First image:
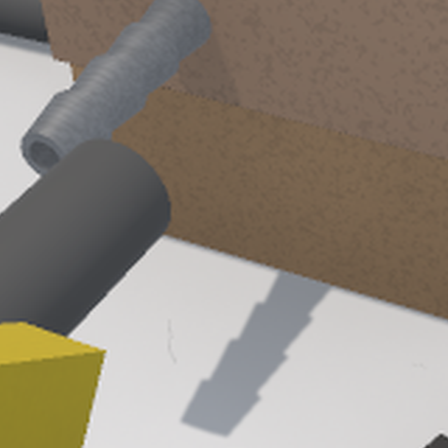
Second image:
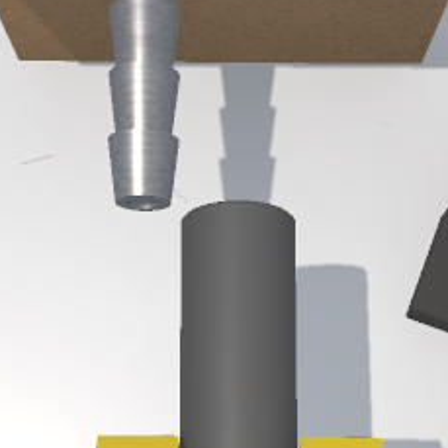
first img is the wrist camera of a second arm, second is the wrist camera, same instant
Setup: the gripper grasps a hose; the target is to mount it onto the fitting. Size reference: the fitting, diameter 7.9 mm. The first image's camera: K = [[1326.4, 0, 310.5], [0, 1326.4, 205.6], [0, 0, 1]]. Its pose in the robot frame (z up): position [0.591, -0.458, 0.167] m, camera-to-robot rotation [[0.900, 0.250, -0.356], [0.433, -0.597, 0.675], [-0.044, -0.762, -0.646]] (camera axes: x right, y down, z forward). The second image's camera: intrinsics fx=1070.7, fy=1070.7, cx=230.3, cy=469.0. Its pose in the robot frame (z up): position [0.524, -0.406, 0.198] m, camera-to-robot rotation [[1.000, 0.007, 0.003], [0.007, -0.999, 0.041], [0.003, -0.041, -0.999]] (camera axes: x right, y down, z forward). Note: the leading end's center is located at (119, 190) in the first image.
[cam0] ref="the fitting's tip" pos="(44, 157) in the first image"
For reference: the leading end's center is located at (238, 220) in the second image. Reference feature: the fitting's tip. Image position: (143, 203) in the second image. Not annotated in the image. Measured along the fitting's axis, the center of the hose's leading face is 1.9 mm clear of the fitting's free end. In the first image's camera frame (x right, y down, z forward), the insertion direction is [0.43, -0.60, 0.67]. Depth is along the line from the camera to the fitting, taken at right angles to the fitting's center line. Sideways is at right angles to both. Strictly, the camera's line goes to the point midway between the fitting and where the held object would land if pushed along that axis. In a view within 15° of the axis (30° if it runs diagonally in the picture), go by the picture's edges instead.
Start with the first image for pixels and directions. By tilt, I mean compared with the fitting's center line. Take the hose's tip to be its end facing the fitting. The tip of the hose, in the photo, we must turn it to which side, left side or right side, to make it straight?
left

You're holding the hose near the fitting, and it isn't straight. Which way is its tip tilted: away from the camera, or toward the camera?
away

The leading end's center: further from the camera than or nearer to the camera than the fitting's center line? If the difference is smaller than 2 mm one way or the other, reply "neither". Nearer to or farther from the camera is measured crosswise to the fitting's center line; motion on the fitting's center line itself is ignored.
Nearer
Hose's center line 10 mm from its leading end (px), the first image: (63, 245)
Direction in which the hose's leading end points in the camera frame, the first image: [0.43, -0.53, 0.73]
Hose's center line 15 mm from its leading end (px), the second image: (238, 354)
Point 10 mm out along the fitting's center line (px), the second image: (142, 293)
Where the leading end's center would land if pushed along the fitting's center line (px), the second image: (238, 203)
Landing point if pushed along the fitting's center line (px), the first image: (129, 179)
